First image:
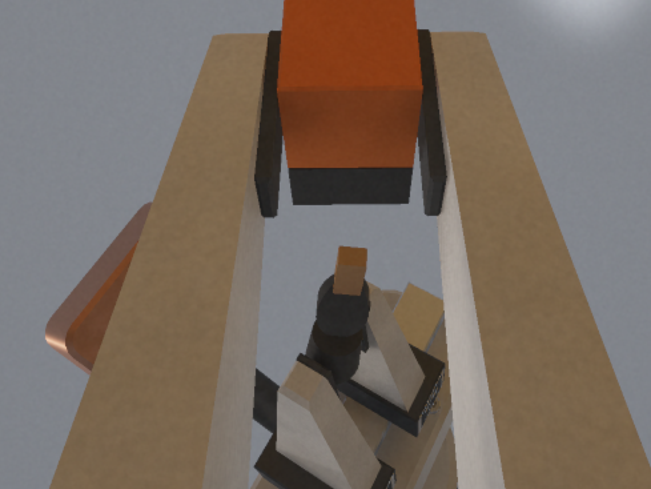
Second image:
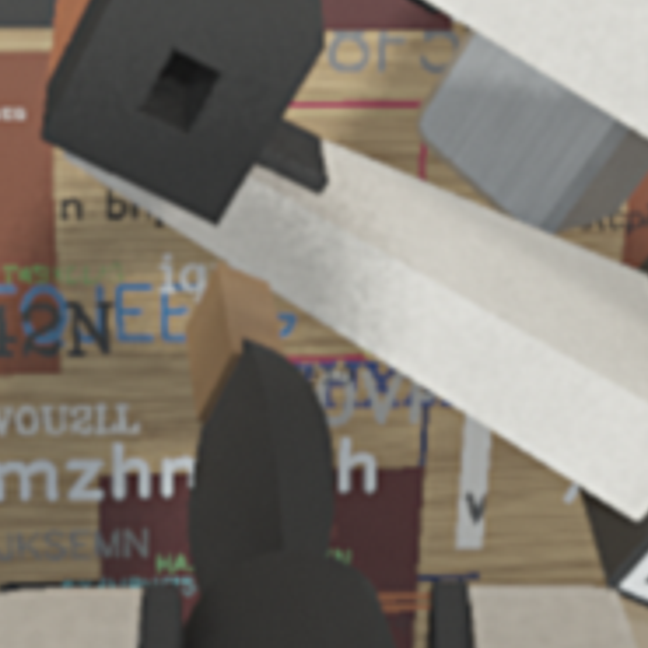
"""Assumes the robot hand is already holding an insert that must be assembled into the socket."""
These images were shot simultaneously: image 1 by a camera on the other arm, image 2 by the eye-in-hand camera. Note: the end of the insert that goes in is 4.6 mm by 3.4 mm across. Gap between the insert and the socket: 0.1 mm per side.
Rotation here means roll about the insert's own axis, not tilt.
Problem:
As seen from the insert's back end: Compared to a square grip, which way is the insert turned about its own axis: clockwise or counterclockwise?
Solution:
clockwise
